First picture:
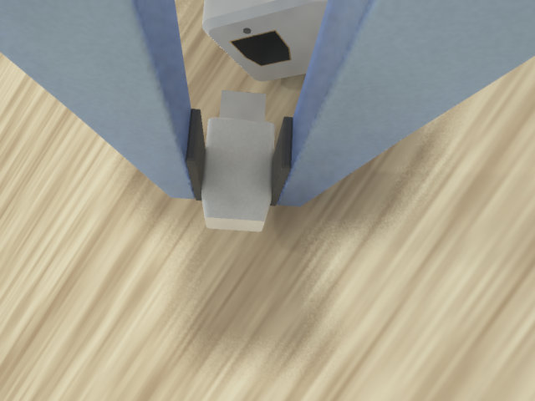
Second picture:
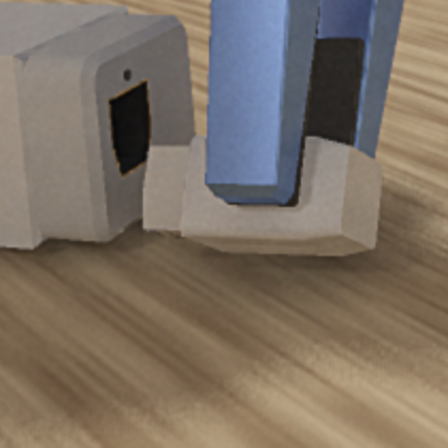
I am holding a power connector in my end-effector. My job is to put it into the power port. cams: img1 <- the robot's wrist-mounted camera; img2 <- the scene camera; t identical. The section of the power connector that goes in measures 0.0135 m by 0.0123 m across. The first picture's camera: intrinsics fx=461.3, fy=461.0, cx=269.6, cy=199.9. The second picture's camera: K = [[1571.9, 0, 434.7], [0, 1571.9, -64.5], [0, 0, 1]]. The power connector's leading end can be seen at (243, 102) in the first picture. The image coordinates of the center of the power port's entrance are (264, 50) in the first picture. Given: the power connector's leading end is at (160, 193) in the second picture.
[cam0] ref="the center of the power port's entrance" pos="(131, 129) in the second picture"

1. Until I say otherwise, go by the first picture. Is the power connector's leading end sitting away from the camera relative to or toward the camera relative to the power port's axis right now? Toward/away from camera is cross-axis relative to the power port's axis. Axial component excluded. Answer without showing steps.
away
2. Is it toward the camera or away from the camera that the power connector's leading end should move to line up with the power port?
toward
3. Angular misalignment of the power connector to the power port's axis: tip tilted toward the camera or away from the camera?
away
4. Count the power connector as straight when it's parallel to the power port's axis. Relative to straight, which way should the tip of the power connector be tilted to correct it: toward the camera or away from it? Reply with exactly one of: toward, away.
toward
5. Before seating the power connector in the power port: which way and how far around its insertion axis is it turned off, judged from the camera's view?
clockwise 31°
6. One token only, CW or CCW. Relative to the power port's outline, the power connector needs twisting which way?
CCW
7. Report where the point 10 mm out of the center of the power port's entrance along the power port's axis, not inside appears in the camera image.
(262, 83)
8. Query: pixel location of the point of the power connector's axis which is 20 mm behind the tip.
(238, 167)
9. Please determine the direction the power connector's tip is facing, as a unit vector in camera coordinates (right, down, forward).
[0.05, -0.96, 0.27]
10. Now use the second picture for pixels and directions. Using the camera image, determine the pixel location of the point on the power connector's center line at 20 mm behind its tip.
(268, 196)
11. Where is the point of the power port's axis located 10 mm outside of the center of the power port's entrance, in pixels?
(182, 132)
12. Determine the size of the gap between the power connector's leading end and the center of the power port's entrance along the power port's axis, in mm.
10.6
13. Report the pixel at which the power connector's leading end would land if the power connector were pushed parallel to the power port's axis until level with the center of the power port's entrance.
(105, 189)
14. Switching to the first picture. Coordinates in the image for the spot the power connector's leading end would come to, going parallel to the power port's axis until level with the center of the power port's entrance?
(245, 69)
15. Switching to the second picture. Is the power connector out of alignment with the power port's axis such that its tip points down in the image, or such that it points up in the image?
down
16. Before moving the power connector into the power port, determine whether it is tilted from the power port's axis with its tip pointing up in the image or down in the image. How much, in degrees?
2 degrees down
